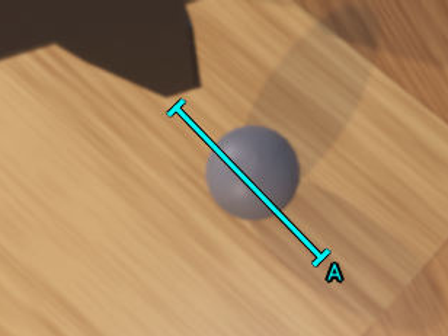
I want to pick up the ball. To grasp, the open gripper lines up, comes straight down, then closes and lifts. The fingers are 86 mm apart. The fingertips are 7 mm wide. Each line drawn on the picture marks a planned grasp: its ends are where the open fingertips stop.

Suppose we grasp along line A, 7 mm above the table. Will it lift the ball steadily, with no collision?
Yes.
